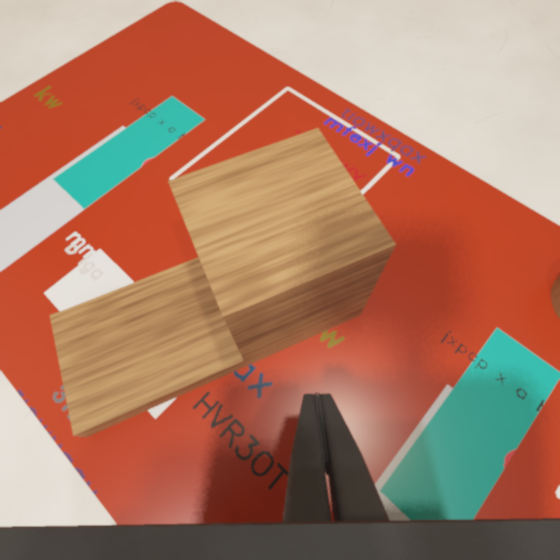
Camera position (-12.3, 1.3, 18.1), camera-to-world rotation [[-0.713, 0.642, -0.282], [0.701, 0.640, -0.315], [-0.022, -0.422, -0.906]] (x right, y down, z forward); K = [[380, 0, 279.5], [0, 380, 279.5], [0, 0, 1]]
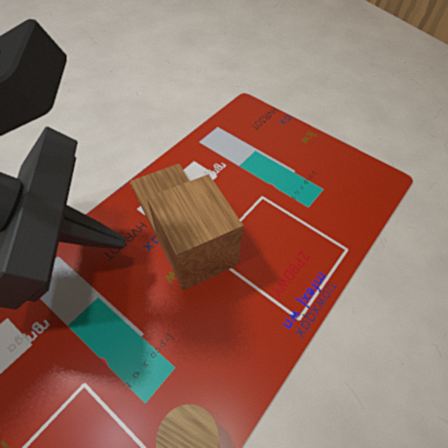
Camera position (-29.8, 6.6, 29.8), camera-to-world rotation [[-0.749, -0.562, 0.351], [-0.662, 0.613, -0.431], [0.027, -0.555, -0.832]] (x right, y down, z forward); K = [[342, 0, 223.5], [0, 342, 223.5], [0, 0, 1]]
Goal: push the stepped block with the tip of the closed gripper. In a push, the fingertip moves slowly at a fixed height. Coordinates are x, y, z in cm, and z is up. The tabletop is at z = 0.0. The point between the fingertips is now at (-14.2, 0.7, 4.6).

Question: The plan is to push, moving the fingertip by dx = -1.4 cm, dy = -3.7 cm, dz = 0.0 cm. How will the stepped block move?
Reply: It slides along with almost no turn.

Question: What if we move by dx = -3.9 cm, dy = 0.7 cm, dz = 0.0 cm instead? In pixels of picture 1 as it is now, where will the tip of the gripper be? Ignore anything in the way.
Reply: (405, 334)
